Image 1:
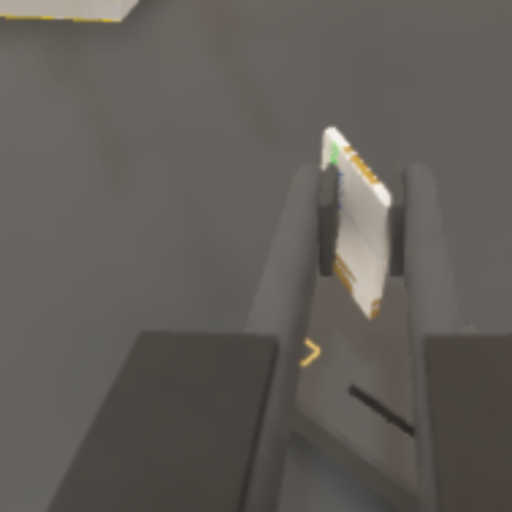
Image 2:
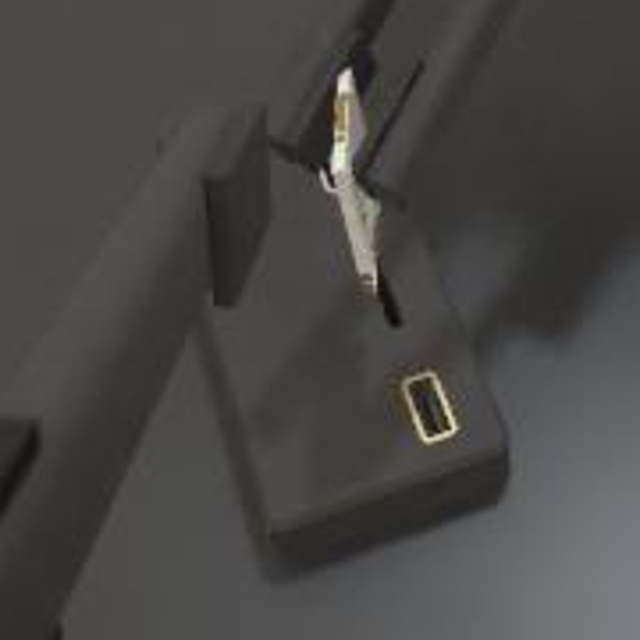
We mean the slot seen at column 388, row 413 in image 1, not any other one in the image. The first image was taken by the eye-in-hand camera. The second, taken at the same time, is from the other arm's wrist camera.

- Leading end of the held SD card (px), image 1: (345, 278)
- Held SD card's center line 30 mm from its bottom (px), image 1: (358, 172)
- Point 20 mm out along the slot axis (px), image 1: (390, 363)
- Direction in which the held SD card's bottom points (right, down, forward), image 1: [-0.12, 0.76, 0.64]
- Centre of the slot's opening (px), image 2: (378, 278)
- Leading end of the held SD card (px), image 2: (372, 243)
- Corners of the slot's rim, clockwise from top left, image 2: (355, 235), (366, 232), (402, 323), (391, 327)
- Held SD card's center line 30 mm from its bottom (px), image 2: (343, 126)
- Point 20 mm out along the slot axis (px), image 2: (370, 219)
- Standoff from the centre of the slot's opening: 0.0337 m
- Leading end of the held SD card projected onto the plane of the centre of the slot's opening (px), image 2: (387, 343)
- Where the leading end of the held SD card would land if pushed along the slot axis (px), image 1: (347, 371)
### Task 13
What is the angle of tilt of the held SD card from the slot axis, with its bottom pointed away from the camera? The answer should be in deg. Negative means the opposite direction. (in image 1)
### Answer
+2
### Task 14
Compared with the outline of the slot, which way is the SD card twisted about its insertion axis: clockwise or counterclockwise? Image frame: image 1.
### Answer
It's twisted clockwise.
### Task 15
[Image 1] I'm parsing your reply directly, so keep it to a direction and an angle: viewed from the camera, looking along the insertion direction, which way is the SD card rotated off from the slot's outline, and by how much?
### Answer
clockwise 18°
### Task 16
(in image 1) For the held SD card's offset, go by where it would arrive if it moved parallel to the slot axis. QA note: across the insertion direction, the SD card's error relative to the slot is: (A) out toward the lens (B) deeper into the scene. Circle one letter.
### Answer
B
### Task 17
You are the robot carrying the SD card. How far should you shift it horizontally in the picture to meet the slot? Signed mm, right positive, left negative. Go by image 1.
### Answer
+9.7 mm
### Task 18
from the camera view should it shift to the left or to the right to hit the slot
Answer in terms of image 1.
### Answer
to the right
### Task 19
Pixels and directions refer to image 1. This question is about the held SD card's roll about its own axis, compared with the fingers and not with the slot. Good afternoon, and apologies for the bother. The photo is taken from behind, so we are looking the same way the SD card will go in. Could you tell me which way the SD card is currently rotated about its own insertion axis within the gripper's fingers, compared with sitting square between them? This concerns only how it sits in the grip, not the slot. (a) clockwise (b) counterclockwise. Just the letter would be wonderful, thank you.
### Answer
b
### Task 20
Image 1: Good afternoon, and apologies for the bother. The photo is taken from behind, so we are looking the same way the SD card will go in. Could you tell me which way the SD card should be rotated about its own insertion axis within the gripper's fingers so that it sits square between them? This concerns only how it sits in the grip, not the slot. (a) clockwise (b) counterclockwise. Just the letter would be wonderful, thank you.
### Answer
a
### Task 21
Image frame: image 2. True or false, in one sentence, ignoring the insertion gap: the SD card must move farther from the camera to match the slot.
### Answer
True, it must move farther from the camera.
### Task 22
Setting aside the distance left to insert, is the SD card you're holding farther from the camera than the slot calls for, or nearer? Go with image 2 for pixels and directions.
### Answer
Nearer
